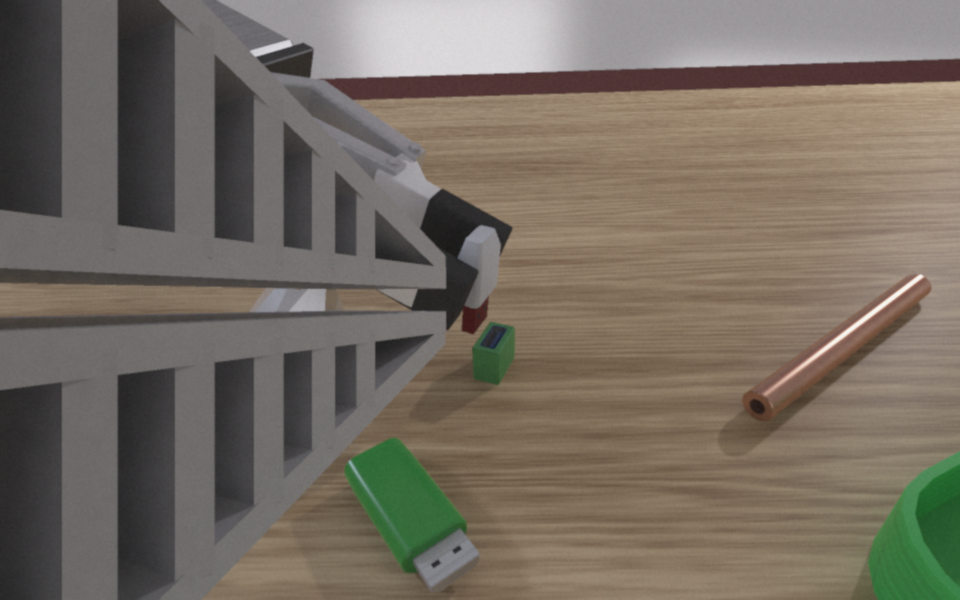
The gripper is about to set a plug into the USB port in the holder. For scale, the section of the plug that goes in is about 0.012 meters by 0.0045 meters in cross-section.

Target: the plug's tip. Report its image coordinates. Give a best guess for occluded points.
(474, 323)
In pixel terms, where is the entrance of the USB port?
(493, 336)
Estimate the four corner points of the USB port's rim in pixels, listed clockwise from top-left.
(493, 325), (506, 328), (493, 348), (480, 345)
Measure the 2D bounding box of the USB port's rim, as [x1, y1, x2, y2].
[480, 325, 506, 348]
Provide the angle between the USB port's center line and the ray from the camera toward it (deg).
53
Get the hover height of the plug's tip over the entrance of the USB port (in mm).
11.5
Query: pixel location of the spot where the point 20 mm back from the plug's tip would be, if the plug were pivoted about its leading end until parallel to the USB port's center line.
(472, 272)
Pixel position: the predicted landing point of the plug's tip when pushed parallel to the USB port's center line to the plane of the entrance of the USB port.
(475, 350)
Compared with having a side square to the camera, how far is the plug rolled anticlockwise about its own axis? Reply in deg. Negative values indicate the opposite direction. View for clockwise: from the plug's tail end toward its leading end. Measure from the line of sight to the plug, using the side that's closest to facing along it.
-21
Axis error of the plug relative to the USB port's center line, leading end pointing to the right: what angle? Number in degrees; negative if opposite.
-5
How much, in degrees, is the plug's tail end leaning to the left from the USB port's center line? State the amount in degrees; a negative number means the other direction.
-5
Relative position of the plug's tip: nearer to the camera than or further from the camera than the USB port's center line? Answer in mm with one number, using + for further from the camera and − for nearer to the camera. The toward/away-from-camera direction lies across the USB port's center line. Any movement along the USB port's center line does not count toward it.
-7.6
